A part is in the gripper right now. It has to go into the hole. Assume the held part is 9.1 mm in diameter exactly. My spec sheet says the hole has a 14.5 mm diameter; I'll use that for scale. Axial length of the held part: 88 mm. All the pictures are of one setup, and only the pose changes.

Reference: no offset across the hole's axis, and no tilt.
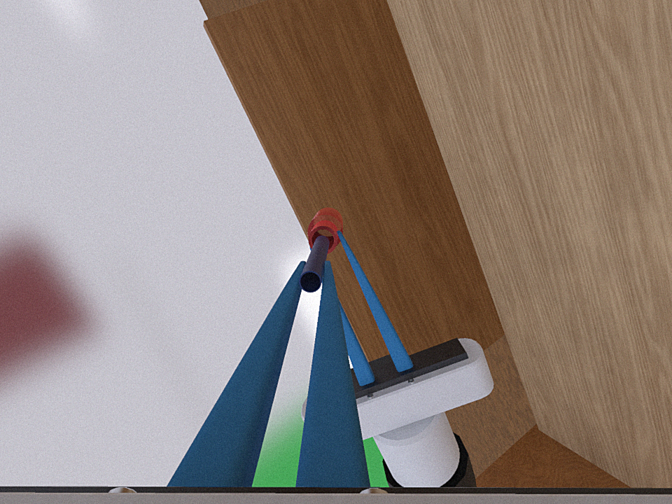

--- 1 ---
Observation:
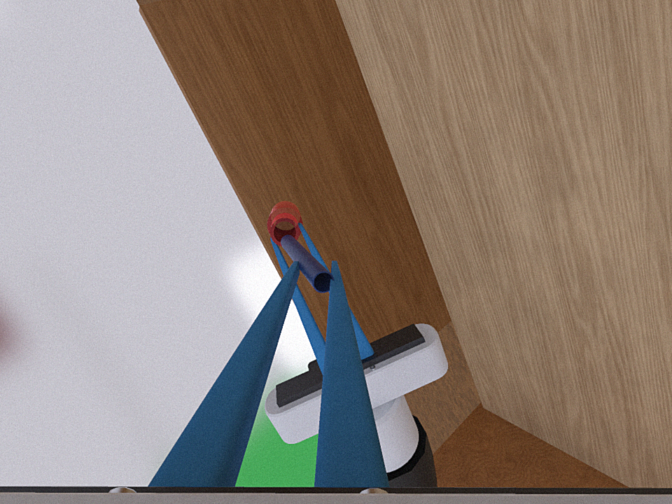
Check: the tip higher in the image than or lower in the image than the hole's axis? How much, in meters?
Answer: 0.004 m lower
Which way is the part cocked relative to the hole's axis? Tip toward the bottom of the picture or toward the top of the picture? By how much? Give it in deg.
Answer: 0°
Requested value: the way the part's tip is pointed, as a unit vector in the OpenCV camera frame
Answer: [-0.28, -0.21, 0.94]

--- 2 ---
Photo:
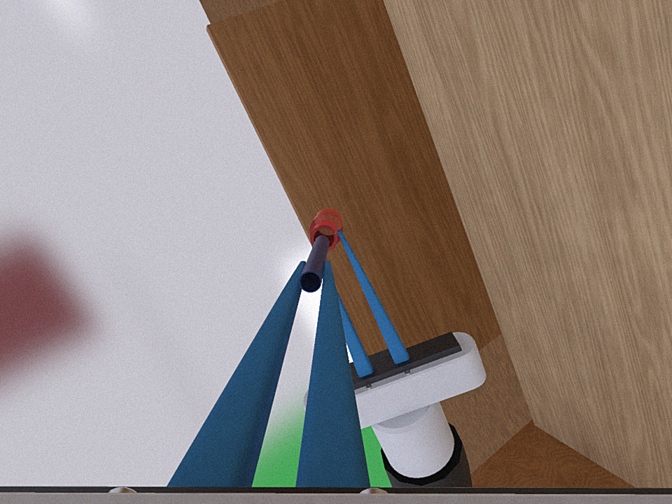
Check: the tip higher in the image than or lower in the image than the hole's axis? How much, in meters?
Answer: 0.001 m higher
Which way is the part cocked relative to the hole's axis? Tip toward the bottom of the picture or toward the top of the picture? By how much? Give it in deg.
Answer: 0°
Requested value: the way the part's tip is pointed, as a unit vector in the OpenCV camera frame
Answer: [0.02, -0.20, 0.98]

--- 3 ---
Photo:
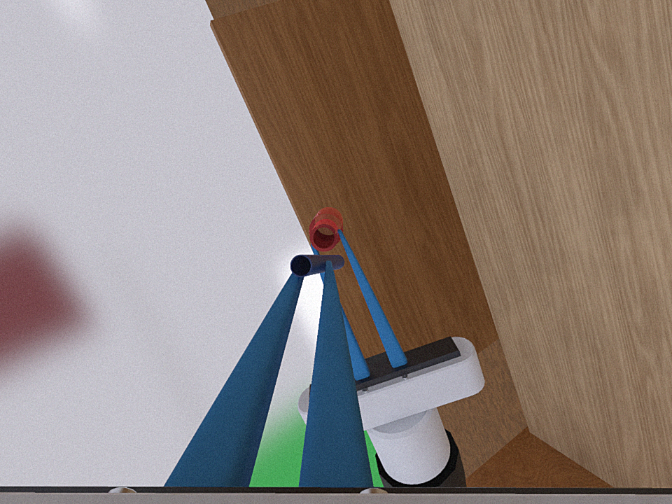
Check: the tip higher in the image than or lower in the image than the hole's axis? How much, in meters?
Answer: 0.012 m lower
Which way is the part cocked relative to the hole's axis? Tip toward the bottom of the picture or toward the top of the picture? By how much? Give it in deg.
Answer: 12° down
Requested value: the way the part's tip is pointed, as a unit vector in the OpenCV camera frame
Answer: [0.17, 0.01, 0.99]

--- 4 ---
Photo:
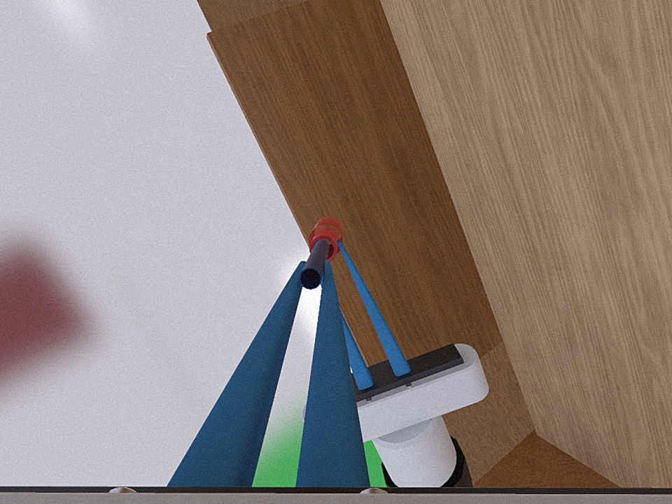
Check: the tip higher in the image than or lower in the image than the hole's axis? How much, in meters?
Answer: 0.005 m higher
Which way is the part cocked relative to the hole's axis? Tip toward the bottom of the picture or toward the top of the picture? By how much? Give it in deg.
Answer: 2° down
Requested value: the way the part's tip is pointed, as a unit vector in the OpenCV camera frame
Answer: [0.02, -0.16, 0.99]

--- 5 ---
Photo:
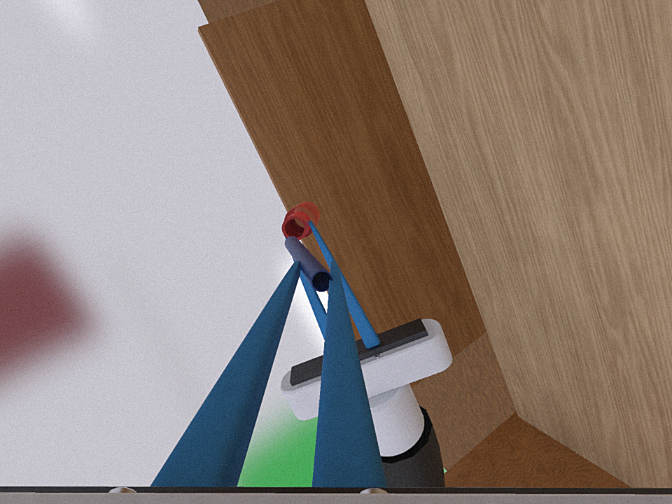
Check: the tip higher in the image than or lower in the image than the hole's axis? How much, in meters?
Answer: 0.003 m lower
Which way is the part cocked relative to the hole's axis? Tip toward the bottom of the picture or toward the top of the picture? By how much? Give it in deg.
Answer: 0°
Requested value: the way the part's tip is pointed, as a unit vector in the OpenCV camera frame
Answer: [-0.25, -0.20, 0.95]

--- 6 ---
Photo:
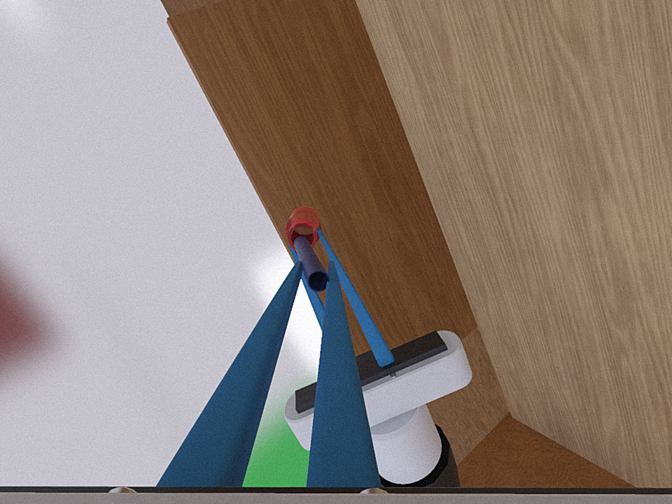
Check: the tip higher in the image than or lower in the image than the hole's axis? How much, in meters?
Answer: 0.002 m lower
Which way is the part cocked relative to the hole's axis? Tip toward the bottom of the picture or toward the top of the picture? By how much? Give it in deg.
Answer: 0°
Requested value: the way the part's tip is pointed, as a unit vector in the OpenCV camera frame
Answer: [-0.17, -0.19, 0.97]

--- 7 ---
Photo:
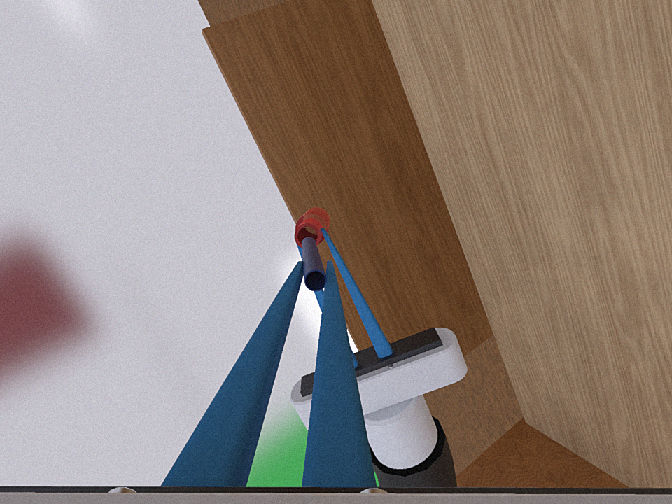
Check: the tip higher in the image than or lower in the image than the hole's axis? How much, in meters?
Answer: 0.001 m higher
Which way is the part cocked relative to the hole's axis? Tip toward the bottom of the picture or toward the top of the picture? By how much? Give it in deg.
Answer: 1° down
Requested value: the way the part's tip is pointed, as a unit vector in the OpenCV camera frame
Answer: [-0.10, -0.19, 0.98]
